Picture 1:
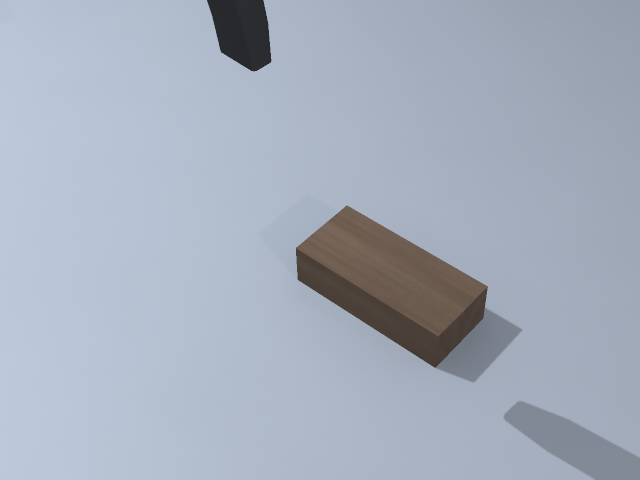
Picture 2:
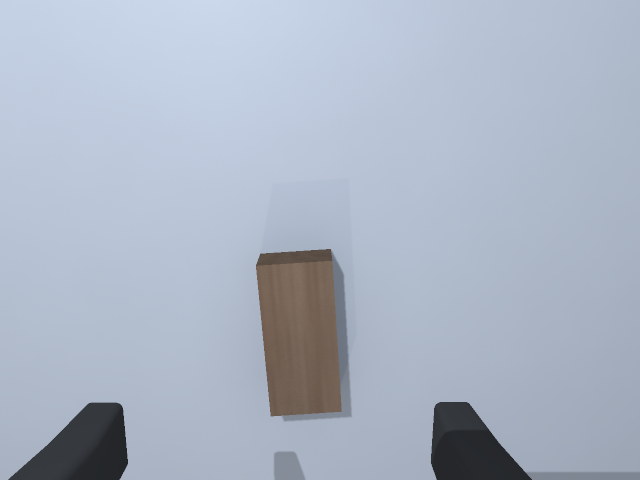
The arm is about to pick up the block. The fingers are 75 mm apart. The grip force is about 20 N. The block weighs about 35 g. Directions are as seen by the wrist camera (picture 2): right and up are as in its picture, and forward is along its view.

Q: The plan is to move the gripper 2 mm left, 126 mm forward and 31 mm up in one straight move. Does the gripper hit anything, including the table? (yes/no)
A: no
